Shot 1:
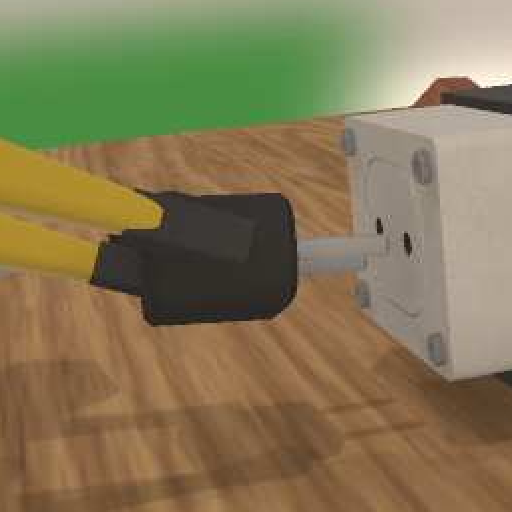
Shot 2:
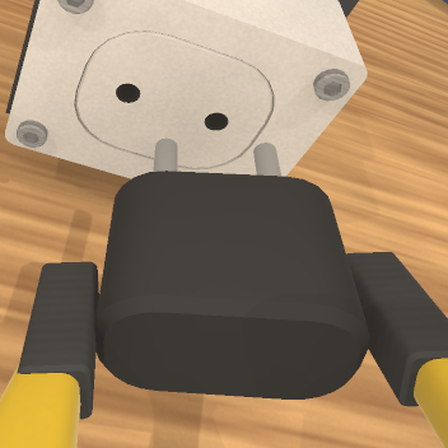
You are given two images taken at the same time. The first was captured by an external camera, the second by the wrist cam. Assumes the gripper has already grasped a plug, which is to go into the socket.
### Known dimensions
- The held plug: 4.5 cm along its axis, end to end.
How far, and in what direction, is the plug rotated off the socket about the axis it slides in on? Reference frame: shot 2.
20 degrees counterclockwise

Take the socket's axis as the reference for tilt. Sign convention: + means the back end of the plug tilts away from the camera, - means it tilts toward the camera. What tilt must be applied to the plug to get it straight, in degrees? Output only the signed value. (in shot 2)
+6

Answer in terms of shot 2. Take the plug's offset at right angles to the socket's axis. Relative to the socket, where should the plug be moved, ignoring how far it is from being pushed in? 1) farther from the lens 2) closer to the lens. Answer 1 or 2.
2

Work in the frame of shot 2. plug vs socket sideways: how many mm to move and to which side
8 mm, left

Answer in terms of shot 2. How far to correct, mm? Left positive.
8 mm
